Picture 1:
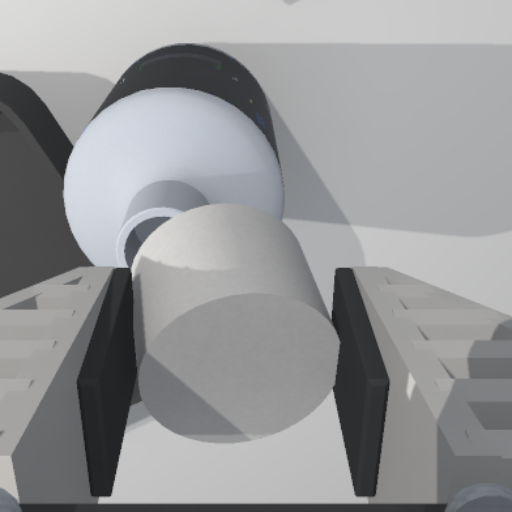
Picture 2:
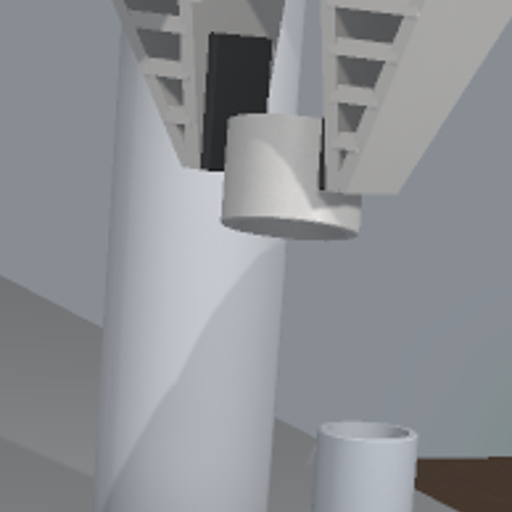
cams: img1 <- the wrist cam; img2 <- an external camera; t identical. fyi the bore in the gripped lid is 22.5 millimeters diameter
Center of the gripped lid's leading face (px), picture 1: (218, 279)
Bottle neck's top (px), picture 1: (164, 253)
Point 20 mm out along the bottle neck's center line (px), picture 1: (155, 296)
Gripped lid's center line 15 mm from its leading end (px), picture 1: (234, 343)
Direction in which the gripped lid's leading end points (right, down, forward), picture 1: [-0.16, -0.64, 0.75]
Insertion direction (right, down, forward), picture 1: [0.00, -0.49, 0.87]
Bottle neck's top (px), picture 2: (368, 430)
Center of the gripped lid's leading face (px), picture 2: (290, 229)
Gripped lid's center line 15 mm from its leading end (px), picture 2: (295, 158)
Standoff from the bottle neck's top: 41.6 mm
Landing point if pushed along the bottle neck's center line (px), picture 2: (276, 426)
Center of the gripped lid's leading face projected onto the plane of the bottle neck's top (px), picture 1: (221, 190)
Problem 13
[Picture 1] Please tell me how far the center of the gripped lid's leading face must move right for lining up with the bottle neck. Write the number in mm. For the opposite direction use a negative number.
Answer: -10.2
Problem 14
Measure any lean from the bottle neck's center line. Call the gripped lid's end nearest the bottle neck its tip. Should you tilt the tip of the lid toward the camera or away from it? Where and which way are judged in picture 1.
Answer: away
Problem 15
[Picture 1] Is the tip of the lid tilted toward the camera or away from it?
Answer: toward
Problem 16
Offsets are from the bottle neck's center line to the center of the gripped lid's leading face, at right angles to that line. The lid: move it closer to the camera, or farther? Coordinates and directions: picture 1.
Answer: Farther
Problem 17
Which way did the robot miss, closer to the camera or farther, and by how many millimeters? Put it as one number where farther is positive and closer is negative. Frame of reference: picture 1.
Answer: -15.9 mm
